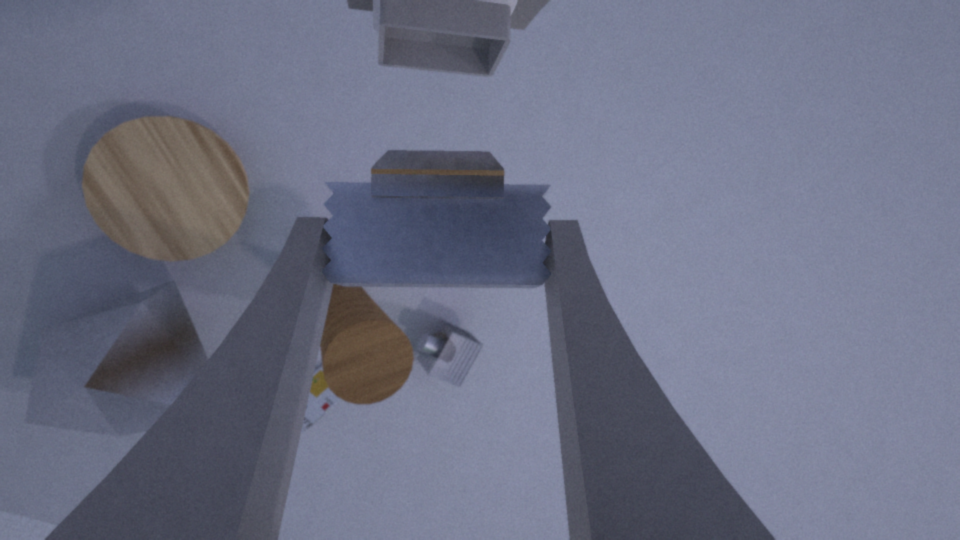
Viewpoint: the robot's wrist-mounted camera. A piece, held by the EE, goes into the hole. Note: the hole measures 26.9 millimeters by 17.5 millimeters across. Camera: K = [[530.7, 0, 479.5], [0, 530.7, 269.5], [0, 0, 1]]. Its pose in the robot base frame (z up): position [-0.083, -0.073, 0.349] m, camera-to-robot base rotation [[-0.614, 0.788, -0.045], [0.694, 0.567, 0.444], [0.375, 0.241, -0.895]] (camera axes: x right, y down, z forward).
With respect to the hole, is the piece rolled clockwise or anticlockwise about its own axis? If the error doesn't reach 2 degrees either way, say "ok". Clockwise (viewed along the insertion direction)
Anticlockwise
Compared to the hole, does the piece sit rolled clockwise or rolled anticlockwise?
Anticlockwise
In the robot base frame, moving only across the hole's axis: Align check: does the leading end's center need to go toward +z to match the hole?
No
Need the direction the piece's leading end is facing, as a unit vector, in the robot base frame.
[-0.79, -0.52, -0.31]
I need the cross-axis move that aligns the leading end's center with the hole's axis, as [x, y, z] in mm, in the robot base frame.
[0.8, 3.8, -8.3]
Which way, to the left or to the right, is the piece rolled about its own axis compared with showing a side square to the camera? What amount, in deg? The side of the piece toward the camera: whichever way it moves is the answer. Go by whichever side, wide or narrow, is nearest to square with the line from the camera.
Left, 3.6 degrees
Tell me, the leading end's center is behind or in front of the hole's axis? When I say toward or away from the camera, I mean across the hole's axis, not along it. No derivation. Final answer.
In front
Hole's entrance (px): (441, 52)
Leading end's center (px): (440, 160)
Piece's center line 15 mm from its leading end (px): (439, 229)
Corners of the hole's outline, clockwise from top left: (385, 26), (505, 40), (488, 74), (382, 63)
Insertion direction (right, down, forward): [0.01, -1.00, 0.09]
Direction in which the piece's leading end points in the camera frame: [0.01, -1.00, 0.09]
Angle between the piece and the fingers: 35.4 degrees
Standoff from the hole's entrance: 28.8 mm
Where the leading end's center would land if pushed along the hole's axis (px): (442, 32)
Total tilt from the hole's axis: 0.0 degrees
